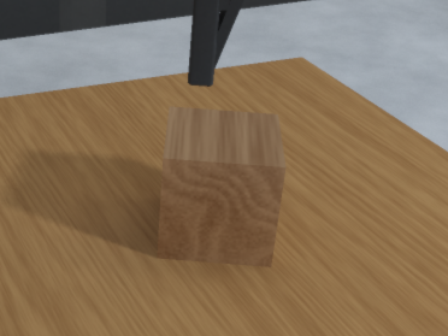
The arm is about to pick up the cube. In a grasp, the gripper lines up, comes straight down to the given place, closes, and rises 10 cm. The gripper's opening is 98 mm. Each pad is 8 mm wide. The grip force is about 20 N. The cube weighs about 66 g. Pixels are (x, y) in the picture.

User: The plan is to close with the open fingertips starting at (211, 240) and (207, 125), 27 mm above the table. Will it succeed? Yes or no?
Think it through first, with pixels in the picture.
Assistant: Way in: clear.
The fingers overlap it by 21 mm from their tips.
Width at the pads: 47 mm
Once gripped, the pads press on it head-on.
Weight: about 66 g
Center of mass: (218, 184), 4 mm horizontally from the middle of where it's gripped
The pads can hold that.
Answer: Yes
